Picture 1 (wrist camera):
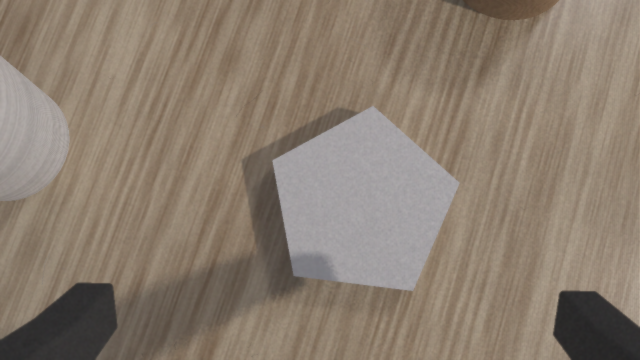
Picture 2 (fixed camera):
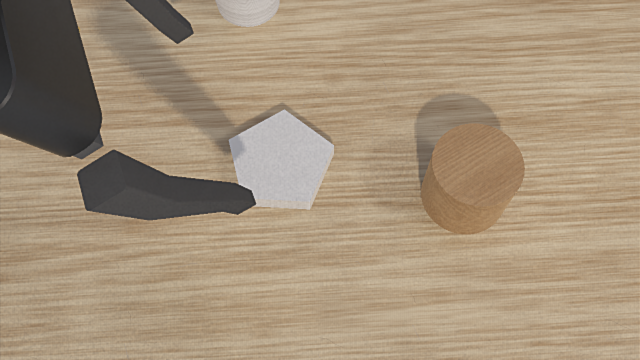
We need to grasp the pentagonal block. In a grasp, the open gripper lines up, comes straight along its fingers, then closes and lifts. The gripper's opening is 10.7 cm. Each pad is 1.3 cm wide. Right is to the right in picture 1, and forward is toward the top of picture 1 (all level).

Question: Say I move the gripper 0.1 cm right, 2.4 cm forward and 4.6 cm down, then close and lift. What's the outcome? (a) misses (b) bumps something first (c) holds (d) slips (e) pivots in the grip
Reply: a

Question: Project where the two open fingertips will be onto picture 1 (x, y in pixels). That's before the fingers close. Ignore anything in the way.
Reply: (174, 221) and (494, 226)

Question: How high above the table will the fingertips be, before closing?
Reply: 2.6 cm
